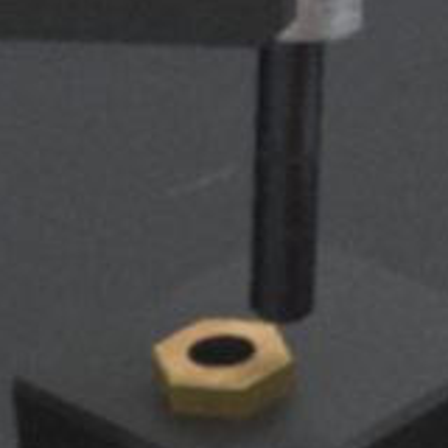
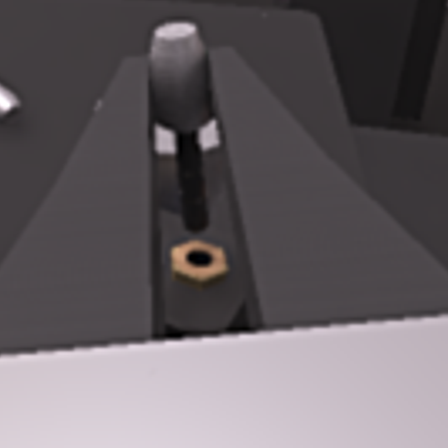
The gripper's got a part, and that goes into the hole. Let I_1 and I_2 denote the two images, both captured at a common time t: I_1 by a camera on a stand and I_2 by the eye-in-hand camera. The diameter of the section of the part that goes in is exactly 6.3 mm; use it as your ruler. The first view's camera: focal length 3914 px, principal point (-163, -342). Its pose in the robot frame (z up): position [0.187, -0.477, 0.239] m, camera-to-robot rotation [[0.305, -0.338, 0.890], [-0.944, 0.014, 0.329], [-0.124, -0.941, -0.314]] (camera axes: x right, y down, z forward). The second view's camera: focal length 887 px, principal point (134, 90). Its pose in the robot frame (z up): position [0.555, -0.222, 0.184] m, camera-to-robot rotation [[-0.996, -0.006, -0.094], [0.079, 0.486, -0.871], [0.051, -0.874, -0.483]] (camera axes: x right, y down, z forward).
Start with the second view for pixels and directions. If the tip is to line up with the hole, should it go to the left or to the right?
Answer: right
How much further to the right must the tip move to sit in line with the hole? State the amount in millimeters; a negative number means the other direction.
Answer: +1.4
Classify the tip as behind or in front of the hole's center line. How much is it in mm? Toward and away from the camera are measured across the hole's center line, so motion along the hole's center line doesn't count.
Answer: 6.2 mm behind
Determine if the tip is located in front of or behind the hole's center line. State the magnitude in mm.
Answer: 6.2 mm behind
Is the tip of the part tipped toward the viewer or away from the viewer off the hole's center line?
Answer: toward
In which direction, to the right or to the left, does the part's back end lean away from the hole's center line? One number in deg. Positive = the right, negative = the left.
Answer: -10
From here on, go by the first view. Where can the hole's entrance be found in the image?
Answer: (221, 351)
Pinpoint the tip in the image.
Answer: (281, 316)
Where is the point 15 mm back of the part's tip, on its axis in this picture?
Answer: (286, 169)
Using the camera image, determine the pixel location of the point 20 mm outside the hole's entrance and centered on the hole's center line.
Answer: (202, 169)
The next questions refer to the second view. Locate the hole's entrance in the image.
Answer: (199, 258)
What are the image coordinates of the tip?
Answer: (196, 228)
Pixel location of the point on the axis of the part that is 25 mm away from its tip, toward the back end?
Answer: (186, 138)
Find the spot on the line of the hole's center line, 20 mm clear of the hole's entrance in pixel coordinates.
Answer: (206, 190)
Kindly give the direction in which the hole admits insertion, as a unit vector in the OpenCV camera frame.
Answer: [-0.05, 0.87, 0.48]
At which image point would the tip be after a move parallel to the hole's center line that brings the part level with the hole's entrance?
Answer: (195, 241)
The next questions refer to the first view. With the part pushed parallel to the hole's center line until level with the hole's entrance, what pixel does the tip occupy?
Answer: (284, 353)
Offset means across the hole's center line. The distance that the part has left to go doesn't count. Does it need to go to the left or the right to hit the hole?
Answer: left
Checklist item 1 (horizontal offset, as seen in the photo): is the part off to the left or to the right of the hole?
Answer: Right
